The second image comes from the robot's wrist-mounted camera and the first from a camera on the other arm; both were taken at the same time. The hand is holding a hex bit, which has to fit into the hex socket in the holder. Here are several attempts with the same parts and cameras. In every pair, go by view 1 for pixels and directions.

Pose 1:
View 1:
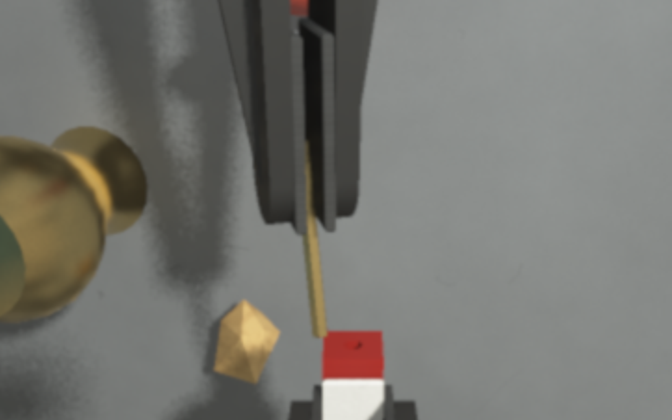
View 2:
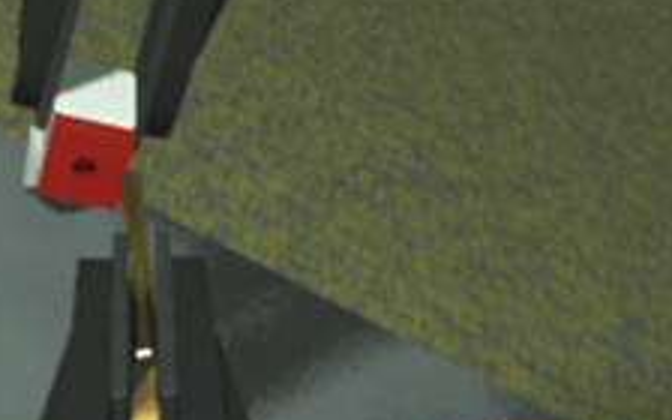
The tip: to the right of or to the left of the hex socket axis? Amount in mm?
left, 7.1 mm
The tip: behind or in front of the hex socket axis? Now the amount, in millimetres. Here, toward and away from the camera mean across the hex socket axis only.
in front, 2.1 mm
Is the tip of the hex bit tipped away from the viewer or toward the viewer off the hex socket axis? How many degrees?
toward, 8°

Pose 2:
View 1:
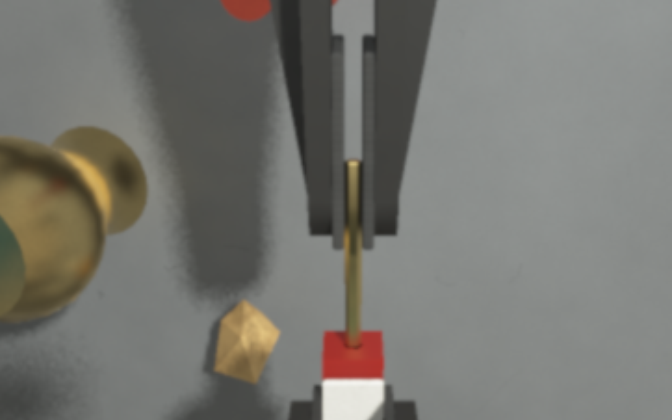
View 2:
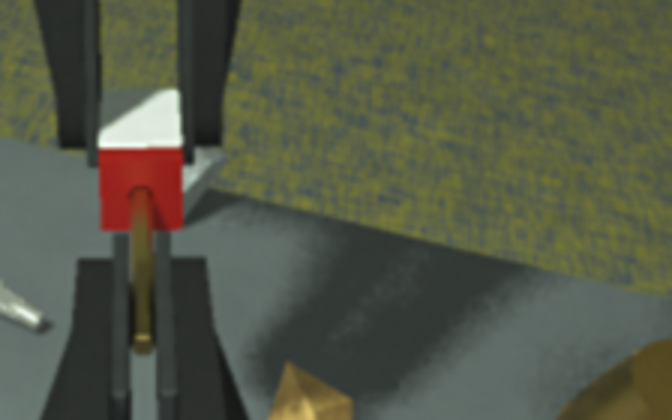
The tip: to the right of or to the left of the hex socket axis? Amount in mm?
0.0 mm
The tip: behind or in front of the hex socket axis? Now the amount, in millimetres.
0.0 mm
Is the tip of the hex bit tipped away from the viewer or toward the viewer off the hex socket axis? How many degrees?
0°

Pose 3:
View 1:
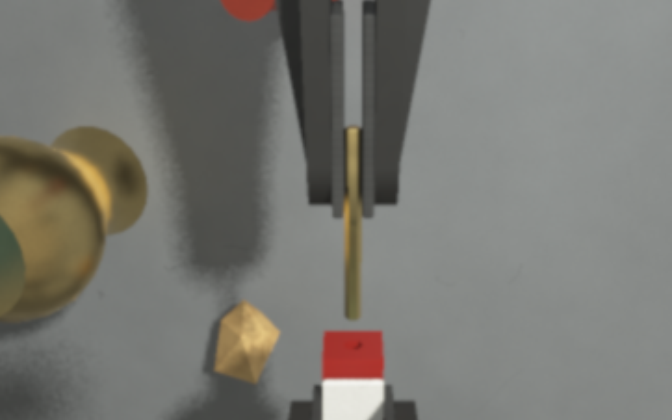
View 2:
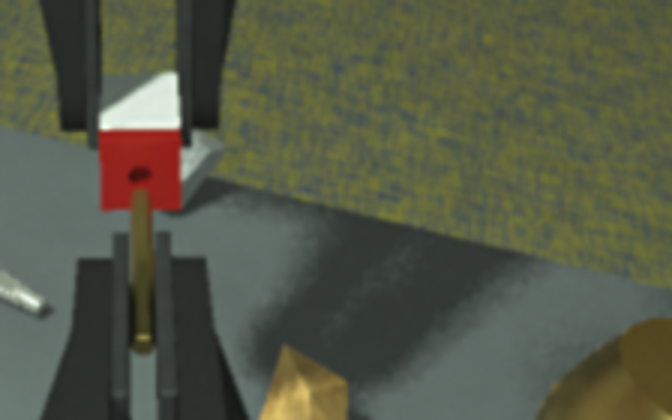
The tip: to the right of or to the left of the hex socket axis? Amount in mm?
0.0 mm
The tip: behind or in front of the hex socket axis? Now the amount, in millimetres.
0.0 mm
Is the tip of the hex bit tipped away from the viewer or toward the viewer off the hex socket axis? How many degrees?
0°

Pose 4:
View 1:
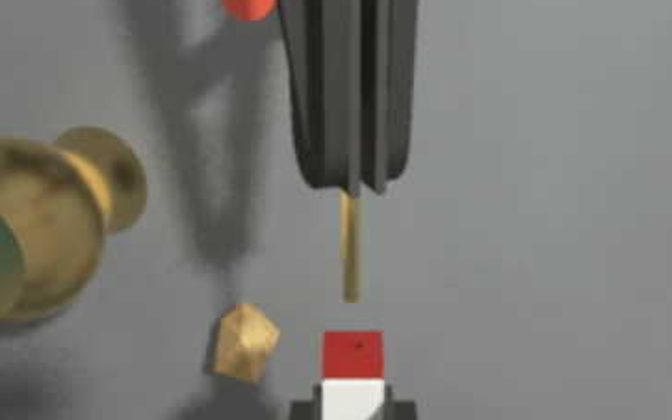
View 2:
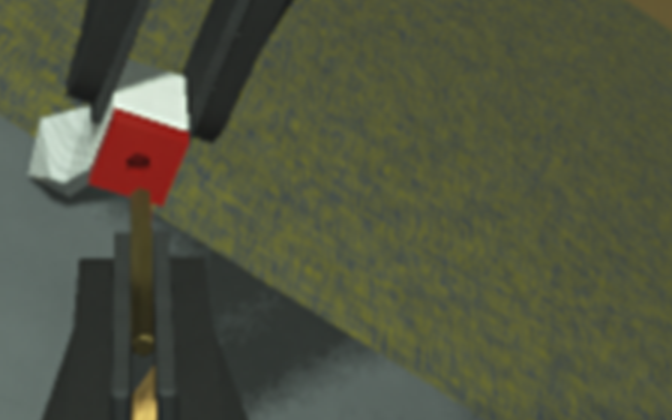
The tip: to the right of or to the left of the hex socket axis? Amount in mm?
left, 0.3 mm
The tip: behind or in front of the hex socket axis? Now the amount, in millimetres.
0.0 mm
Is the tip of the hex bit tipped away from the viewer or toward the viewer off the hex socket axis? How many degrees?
0°

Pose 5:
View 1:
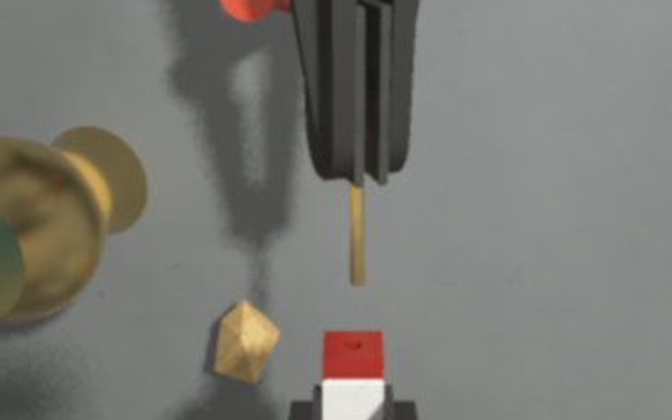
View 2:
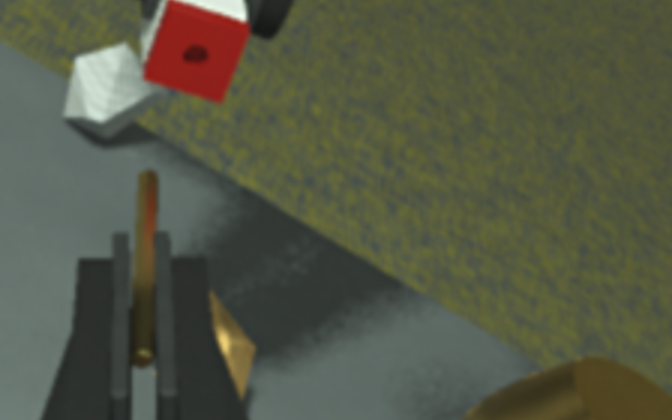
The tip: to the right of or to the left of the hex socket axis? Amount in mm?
right, 1.1 mm
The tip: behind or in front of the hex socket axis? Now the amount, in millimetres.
behind, 19.7 mm
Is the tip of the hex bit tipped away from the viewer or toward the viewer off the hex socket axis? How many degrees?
toward, 8°

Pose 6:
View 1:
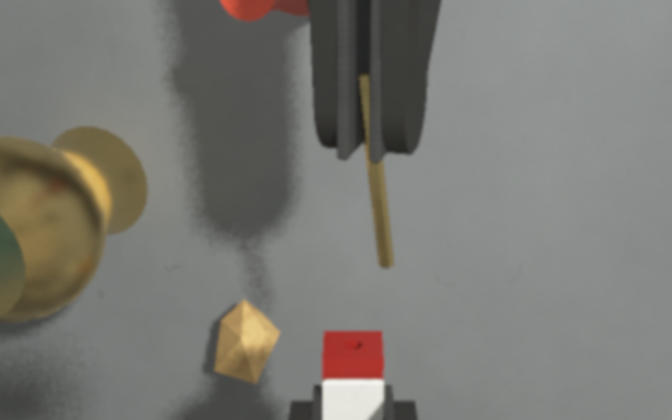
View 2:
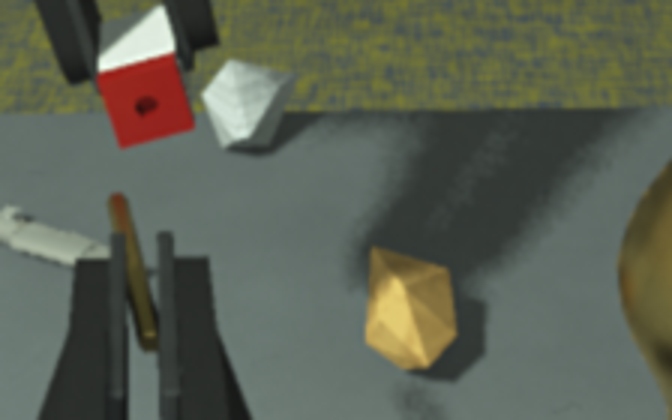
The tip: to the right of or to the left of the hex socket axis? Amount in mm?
right, 7.2 mm
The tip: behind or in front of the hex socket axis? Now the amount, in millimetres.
behind, 7.6 mm
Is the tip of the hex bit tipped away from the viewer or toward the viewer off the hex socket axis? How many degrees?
0°
